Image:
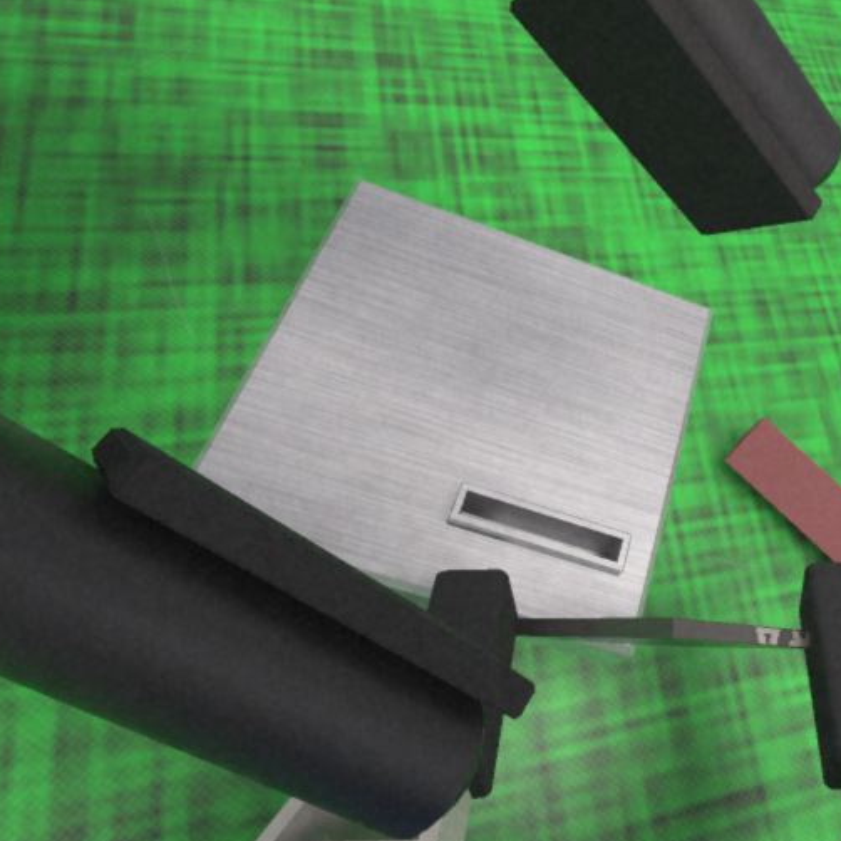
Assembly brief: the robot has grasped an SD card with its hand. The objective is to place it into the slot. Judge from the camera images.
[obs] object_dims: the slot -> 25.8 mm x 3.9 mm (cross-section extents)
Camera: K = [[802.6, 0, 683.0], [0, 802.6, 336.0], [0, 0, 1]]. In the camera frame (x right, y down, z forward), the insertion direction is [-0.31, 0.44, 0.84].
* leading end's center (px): [579, 632]
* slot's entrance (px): [543, 526]
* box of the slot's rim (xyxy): [458, 489, 623, 562]
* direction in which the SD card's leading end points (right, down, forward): [-0.69, 0.24, 0.68]
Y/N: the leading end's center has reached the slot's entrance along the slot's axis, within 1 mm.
no
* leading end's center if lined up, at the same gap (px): [552, 512]
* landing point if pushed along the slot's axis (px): [568, 640]
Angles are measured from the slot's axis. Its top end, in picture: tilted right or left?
right
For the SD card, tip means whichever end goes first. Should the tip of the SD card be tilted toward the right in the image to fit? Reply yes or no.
yes
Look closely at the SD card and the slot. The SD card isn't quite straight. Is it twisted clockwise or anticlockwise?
anticlockwise
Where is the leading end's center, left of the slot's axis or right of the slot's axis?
right
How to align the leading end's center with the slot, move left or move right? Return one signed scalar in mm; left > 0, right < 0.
5.1
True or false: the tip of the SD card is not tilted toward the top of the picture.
False
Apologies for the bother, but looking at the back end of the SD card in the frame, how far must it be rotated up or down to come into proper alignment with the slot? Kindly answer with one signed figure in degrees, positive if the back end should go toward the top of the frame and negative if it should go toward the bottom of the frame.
+6°
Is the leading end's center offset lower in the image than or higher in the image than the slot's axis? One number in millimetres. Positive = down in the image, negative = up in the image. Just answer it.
16.5
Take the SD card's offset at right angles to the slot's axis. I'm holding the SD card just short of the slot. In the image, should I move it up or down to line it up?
up
